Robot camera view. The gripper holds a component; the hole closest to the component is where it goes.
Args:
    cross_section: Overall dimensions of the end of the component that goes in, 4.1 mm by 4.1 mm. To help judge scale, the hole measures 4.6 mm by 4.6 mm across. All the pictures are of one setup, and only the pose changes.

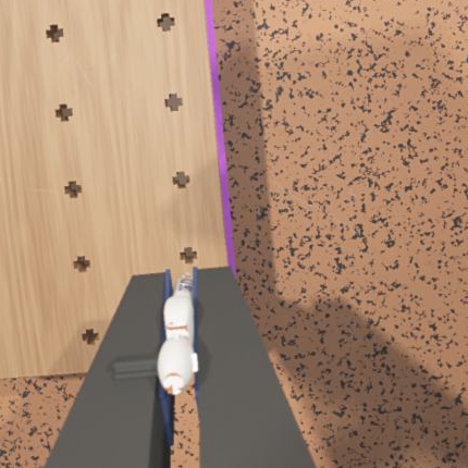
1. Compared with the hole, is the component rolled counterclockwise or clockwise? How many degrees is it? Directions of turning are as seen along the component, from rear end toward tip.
counterclockwise, 0.8°

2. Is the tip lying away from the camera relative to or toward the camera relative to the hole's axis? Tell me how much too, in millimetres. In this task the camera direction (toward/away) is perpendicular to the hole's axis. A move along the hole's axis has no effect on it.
away, 2 mm

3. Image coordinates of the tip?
[187, 280]

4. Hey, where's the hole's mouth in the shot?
[188, 255]

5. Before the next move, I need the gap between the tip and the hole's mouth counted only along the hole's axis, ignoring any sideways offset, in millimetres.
16 mm

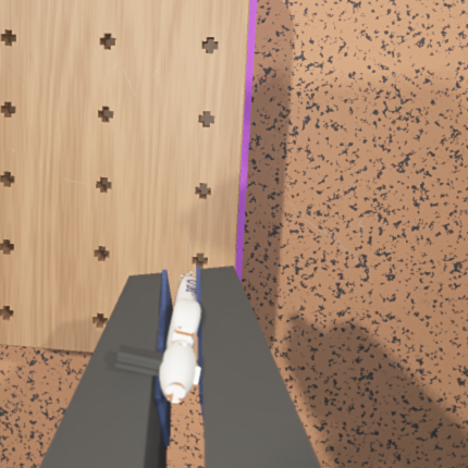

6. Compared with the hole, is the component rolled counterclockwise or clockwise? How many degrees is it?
clockwise, 9.5°

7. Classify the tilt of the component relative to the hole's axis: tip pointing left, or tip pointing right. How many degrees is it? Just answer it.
left, 3.4°

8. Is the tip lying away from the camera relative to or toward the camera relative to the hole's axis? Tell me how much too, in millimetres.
toward, 4 mm

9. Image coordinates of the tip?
[188, 278]

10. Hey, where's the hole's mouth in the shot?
[199, 260]

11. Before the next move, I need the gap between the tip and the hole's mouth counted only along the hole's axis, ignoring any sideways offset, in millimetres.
28 mm
